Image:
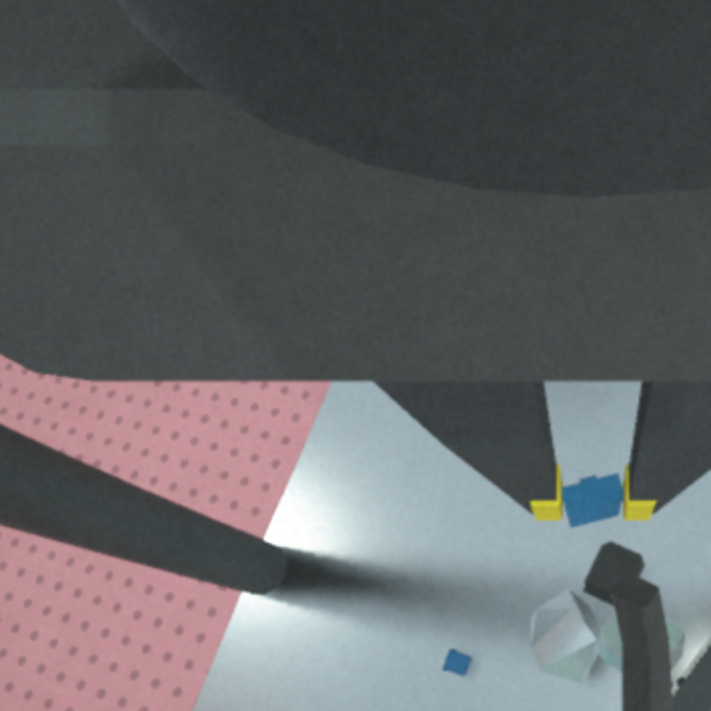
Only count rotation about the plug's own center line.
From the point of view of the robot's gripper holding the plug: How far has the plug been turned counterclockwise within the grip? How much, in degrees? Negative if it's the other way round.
15

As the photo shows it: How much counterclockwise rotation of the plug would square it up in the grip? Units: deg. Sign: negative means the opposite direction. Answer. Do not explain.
-15
